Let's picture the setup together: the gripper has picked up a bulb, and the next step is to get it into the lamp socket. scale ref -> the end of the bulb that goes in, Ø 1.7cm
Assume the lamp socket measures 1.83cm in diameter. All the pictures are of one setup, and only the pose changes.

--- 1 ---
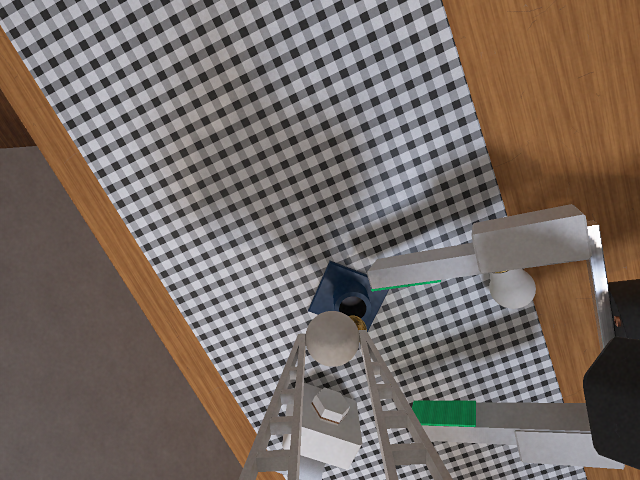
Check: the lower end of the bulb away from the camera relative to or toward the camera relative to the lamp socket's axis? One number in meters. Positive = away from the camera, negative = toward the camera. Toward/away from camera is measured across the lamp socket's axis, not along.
-0.0004
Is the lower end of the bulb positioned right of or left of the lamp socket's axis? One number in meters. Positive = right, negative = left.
-0.0017
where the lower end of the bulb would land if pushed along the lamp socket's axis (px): [350, 308]

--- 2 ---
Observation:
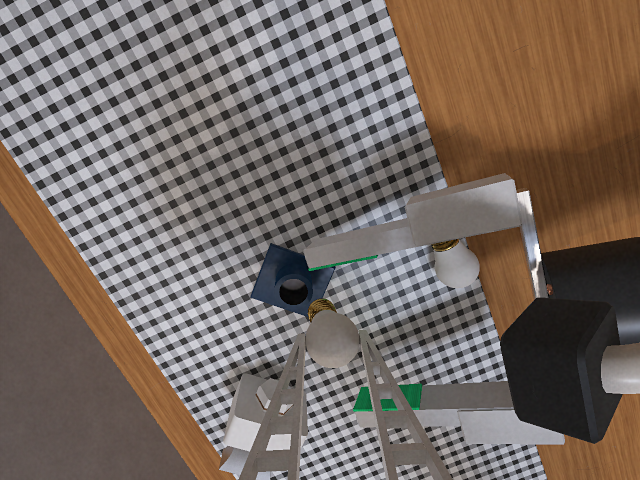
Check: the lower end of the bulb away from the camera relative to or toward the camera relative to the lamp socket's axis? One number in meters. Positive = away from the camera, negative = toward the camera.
+0.0068
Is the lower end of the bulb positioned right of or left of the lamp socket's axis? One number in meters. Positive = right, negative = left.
+0.0162
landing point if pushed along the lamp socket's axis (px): [319, 299]
